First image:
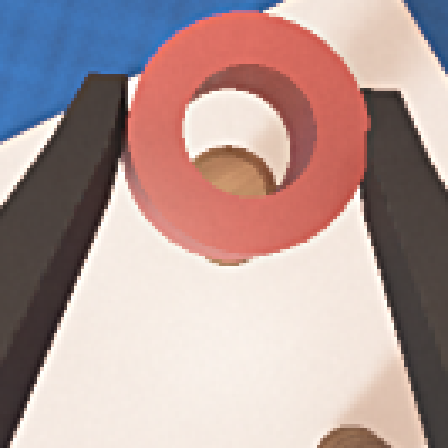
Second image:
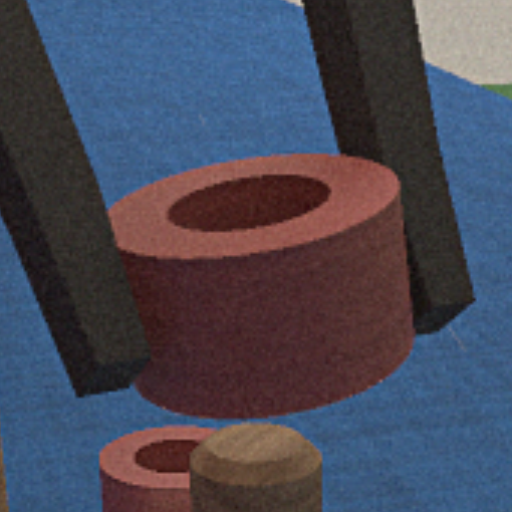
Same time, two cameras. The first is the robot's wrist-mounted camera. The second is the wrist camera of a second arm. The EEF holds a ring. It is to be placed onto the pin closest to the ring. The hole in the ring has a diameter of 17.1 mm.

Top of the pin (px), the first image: (227,194)
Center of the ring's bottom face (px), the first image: (230,148)
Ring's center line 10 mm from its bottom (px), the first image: (241,138)
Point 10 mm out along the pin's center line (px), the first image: (227,186)
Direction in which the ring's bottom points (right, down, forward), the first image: [-0.13, 0.26, 0.96]
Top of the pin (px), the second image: (255,442)
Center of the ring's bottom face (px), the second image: (272,355)
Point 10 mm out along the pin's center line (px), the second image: (253,359)
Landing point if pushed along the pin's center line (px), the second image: (273,458)
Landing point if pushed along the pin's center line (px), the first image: (230,161)

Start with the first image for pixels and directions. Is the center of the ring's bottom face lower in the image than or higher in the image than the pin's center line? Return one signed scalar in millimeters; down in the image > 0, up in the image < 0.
-5.0

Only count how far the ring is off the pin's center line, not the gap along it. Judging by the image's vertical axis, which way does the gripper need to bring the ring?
Down

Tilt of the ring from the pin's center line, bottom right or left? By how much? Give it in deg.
9° left

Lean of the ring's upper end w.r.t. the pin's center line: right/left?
Right

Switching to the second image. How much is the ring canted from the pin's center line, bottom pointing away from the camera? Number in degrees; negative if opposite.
4
